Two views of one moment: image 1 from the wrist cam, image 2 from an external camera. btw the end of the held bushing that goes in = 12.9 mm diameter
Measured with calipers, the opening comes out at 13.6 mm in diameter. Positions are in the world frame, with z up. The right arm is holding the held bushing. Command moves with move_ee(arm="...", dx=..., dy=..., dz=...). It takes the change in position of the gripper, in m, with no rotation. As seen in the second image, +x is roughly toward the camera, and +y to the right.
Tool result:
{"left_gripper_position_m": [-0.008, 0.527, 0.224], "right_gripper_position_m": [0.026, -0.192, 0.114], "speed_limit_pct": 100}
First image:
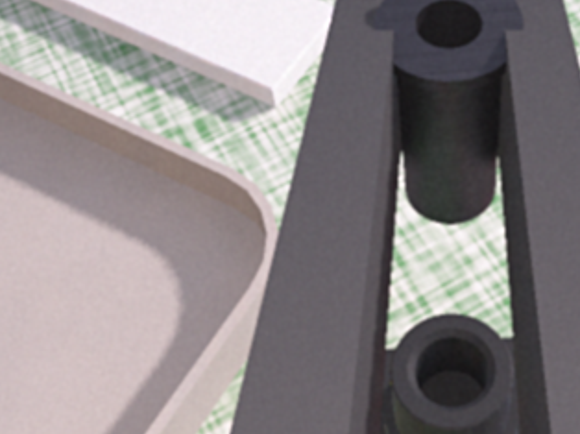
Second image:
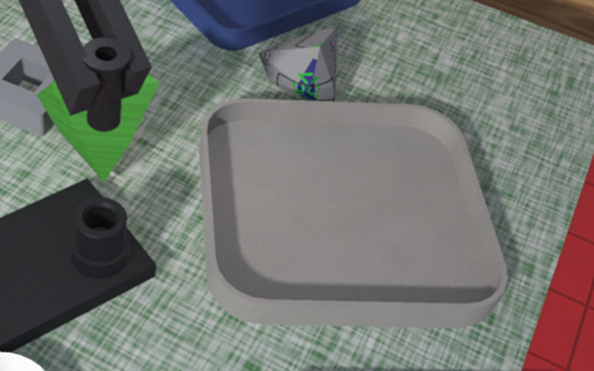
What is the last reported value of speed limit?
100%
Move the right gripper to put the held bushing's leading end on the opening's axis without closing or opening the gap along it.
move_ee(arm="right", dx=0.000, dy=0.000, dz=0.000)
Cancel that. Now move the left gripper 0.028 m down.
move_ee(arm="left", dx=0.000, dy=0.000, dz=-0.028)
